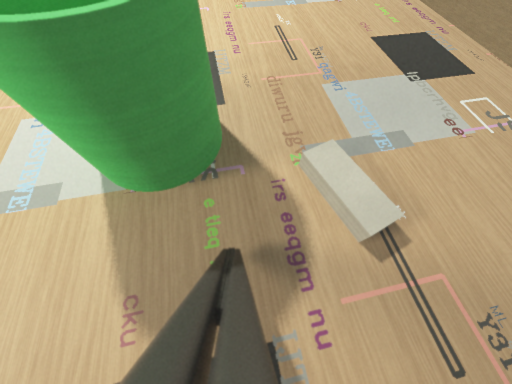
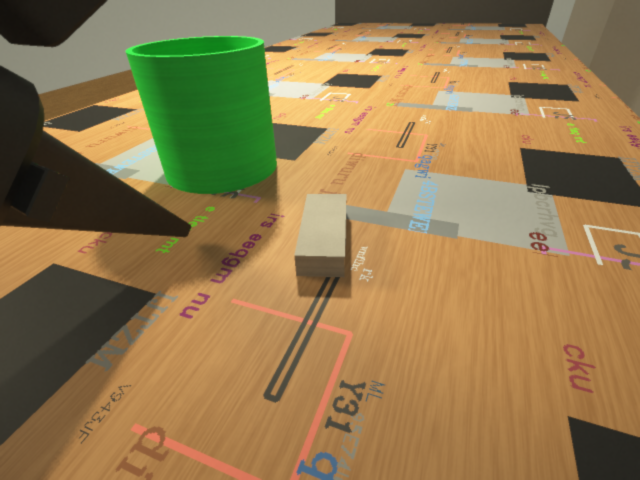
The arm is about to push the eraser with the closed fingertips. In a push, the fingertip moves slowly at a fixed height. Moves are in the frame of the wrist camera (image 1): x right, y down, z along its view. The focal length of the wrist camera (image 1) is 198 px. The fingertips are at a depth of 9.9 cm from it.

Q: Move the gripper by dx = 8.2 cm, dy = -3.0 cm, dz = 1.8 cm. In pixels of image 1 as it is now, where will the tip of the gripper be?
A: [374, 193]

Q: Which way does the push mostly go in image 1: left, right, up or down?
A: right

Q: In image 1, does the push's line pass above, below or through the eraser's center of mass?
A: Below it

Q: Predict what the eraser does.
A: It slides, and turns counterclockwise by about 40° (seen from above).

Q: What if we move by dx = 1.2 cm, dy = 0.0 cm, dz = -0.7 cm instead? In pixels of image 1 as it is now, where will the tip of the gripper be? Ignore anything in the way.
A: [254, 258]

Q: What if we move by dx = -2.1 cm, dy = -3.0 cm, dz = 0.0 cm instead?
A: [189, 194]

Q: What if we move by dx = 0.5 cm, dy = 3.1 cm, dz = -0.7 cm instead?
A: [239, 324]
